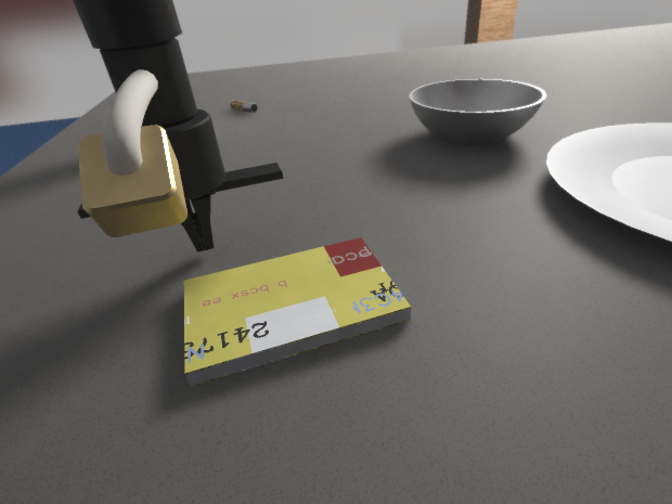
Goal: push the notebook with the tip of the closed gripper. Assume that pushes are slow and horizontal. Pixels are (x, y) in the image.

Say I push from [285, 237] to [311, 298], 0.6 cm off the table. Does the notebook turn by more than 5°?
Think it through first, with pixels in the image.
In the image, it goes mostly down.
The center of mass is at [290, 299].
The push's line passes right of the center of mass.
Pushing down, right of the center of mass, turns it clockwise.
Answer: Yes
